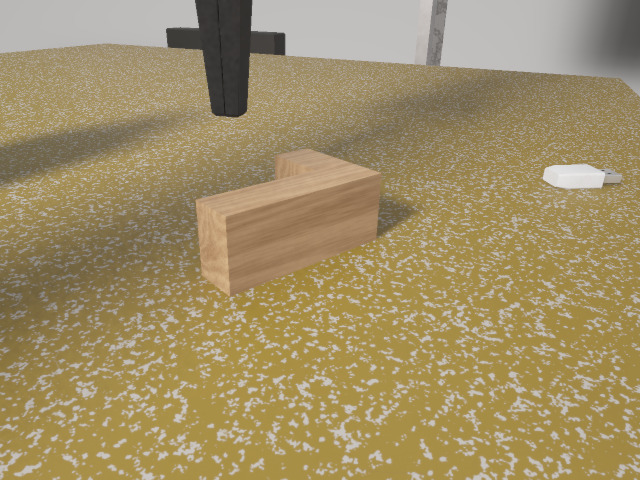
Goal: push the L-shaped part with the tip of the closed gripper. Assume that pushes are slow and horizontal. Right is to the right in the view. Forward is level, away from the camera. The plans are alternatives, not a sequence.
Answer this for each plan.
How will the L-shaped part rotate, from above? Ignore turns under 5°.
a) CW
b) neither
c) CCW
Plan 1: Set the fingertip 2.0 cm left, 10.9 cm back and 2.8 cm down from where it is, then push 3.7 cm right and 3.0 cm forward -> b
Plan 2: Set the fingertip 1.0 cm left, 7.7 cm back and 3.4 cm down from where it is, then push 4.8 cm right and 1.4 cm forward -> c
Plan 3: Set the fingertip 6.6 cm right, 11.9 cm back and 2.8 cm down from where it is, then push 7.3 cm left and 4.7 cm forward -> a
